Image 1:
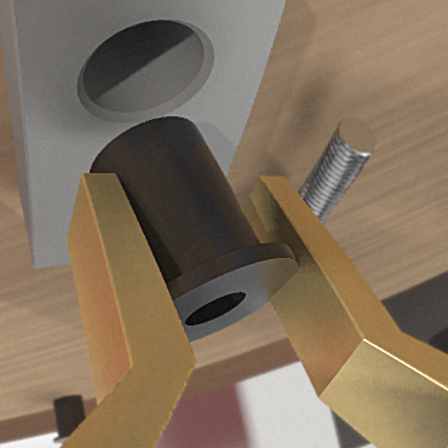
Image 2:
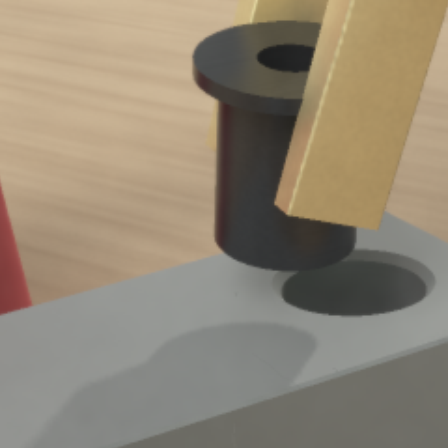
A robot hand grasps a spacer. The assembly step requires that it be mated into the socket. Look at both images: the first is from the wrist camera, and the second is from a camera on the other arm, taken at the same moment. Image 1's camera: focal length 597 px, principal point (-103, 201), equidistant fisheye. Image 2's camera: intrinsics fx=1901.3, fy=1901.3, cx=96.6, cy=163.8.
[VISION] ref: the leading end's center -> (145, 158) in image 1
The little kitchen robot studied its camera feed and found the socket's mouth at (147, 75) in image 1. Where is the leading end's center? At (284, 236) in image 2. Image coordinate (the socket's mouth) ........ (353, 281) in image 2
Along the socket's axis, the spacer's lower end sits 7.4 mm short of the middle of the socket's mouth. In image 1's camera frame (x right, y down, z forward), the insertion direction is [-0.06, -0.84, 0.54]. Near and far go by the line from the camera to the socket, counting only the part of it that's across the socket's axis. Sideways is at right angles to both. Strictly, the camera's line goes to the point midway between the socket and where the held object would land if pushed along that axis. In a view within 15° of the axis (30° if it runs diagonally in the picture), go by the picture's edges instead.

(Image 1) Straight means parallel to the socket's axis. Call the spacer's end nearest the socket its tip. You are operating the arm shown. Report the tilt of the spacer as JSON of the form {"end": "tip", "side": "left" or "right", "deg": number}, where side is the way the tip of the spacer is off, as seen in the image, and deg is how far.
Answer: {"end": "tip", "side": "left", "deg": 7}
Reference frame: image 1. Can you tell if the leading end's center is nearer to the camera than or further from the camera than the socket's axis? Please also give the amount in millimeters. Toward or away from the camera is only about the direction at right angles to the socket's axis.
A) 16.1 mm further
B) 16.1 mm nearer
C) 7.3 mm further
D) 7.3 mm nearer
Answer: C
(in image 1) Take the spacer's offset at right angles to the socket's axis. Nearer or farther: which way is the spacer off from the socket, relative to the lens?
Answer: Farther
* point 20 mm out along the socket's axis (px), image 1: (197, 202)
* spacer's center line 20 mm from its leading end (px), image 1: (206, 287)
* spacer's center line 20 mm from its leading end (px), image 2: (291, 82)
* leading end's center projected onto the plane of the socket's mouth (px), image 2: (287, 293)
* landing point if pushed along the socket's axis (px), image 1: (130, 117)
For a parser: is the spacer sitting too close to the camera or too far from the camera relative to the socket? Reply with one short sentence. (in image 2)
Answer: It is too close to the camera.
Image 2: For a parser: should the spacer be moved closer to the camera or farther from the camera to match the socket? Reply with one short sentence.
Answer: It should be moved farther from the camera.
